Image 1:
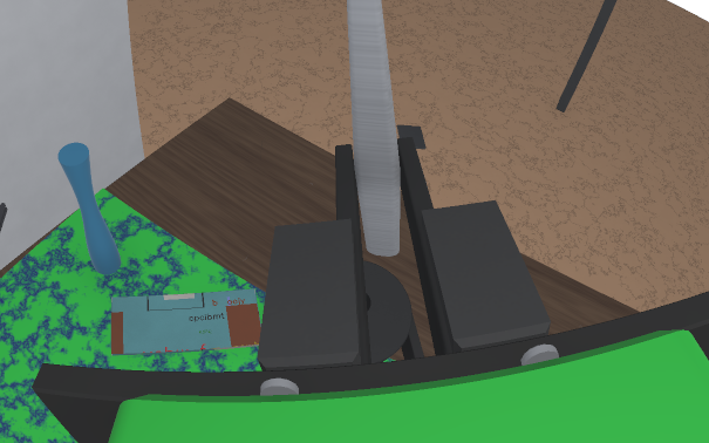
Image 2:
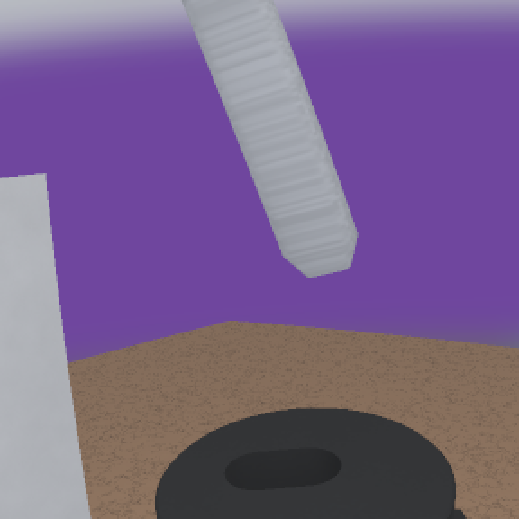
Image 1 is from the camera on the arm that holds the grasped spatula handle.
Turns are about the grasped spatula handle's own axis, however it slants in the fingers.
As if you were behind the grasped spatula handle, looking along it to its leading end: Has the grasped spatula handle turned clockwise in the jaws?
Yes

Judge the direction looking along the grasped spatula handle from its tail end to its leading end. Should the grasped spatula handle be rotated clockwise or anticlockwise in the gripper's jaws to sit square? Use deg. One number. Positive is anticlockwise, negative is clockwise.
14

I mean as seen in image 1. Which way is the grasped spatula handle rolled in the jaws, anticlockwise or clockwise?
Clockwise
